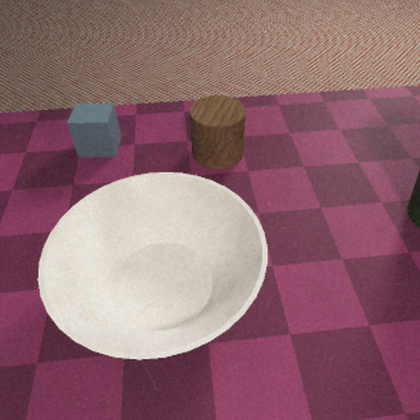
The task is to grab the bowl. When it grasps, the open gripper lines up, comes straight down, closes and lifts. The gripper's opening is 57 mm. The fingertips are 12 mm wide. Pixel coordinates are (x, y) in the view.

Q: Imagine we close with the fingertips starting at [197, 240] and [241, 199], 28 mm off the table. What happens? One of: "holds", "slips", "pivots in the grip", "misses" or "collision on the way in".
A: pivots in the grip
